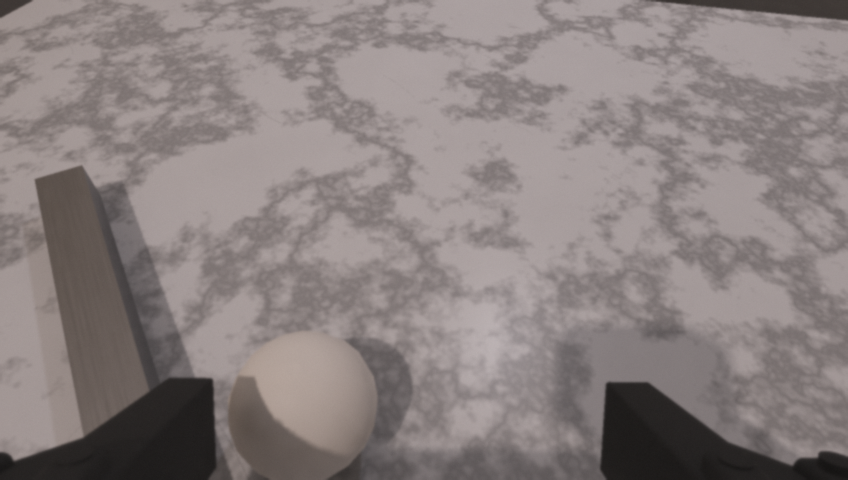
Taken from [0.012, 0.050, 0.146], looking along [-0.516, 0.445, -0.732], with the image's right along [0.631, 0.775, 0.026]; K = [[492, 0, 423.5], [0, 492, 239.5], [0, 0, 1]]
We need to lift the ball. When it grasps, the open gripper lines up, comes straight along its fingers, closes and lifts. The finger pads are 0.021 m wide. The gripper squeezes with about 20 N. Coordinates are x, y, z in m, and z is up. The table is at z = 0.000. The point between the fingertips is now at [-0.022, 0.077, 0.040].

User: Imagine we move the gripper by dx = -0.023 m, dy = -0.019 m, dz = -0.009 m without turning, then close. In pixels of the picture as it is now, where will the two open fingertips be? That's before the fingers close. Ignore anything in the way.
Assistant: [107, 411] and [464, 414]

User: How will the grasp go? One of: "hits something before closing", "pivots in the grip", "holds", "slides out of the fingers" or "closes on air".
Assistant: slides out of the fingers

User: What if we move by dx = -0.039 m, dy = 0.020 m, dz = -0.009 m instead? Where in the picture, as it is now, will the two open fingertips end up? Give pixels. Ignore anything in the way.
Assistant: [235, 289] and [525, 293]

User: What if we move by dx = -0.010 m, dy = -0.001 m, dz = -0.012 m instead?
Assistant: [207, 415] and [551, 418]

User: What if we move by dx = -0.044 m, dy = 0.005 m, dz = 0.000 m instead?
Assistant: [165, 283] and [479, 287]

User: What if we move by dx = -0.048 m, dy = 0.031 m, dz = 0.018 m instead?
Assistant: [234, 186] and [547, 191]

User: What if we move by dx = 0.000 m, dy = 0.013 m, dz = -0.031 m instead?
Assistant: [294, 439] and [599, 442]
